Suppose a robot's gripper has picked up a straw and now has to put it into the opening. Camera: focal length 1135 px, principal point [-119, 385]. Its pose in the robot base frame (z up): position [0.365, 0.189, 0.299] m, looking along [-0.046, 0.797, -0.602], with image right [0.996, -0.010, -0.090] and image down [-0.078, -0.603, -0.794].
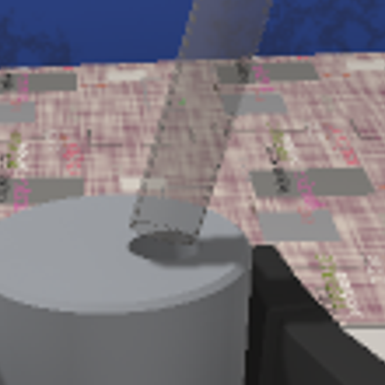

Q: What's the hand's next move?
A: Swing the straw's rear end 15.0° left and 10.9° toward the camera, pivoting on its tip. Move the straw 3 mm away from the camera. Then slide it straight in.
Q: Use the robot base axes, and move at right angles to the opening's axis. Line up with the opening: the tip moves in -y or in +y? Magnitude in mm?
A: +y, 2 mm
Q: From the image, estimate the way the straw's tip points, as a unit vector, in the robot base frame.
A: [-0.28, -0.23, -0.93]
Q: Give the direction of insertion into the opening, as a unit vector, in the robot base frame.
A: [0.01, -0.12, -0.99]
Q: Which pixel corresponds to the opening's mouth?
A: [164, 245]
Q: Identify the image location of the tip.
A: [162, 233]
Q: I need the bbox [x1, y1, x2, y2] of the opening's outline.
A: [127, 231, 201, 260]
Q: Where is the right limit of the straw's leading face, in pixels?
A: [196, 241]
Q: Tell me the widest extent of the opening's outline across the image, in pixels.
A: 74 px
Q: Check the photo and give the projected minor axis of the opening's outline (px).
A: 30 px
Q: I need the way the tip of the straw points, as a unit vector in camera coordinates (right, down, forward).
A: [-0.19, 0.90, 0.39]
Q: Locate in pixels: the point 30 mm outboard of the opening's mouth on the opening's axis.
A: [169, 26]
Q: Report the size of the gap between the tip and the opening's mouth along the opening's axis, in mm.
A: 3 mm
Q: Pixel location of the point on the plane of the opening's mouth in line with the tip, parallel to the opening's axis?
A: [162, 253]
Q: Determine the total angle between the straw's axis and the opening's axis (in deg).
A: 18.5°
